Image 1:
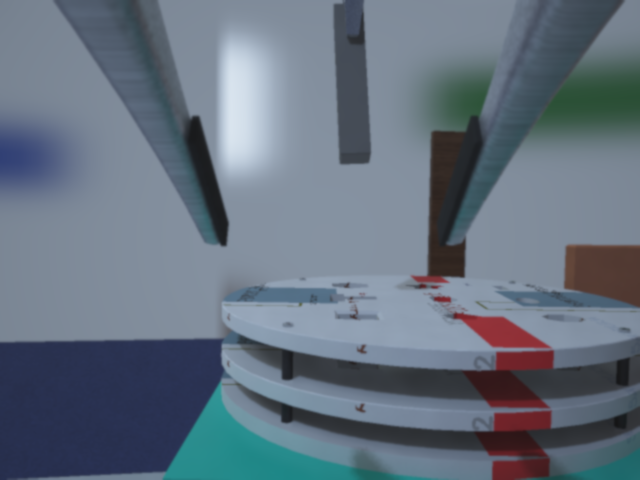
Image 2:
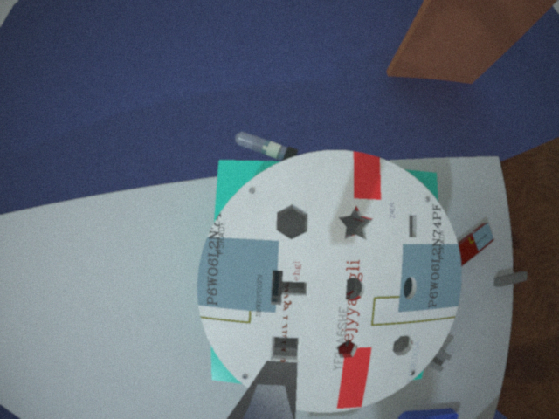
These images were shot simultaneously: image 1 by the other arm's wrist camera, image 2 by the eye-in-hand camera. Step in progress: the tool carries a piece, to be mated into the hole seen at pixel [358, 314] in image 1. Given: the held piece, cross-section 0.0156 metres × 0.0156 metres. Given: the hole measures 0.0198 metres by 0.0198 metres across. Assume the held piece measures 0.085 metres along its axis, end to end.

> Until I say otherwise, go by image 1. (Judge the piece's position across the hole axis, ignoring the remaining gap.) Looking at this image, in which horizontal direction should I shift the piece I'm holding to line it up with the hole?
To the right.

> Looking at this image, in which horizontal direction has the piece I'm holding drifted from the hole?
To the left.

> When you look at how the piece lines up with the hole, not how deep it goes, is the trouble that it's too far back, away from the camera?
Yes

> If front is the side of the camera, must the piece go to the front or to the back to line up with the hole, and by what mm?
To the front, 18.3 mm.

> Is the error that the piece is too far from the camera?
Yes

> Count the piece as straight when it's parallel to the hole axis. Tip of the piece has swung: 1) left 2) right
2

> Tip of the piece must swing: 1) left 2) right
1

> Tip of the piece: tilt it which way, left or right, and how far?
3.7° to the left

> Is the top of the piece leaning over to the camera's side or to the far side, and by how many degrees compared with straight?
To the far side, 15.0 degrees.
